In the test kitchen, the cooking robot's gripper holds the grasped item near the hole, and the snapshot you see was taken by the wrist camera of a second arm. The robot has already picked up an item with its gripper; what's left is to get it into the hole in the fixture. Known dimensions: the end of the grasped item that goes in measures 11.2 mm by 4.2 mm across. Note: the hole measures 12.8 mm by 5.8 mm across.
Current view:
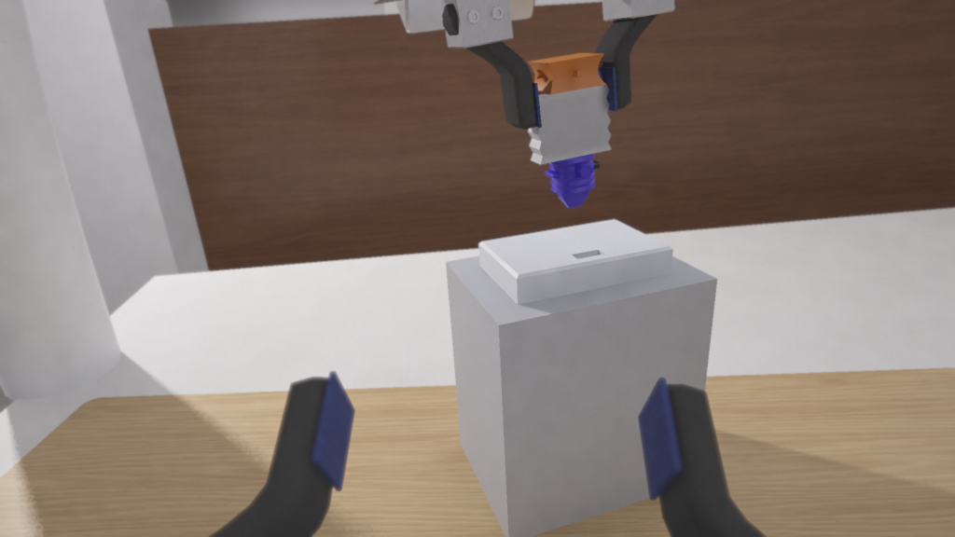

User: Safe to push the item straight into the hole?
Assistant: No. Swing the item's back end 3.8° to the right and 2.3° further from the camera, pivoting on its lower end. Move the item 5.7 mm to the right and 7.7 mm further from the camera. Then slide it straight in.
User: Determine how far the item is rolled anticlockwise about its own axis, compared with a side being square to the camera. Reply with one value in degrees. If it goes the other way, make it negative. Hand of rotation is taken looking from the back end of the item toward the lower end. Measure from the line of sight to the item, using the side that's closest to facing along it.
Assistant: 25.8
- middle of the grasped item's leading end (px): (574, 206)
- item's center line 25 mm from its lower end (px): (570, 142)
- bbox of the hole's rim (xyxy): [570, 249, 605, 259]
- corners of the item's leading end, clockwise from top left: (567, 206), (579, 204), (581, 205), (569, 208)
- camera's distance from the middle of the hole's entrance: 24.2 cm
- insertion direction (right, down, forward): [0.06, 0.93, 0.37]
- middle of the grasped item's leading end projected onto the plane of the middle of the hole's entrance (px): (573, 260)
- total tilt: 4.5°
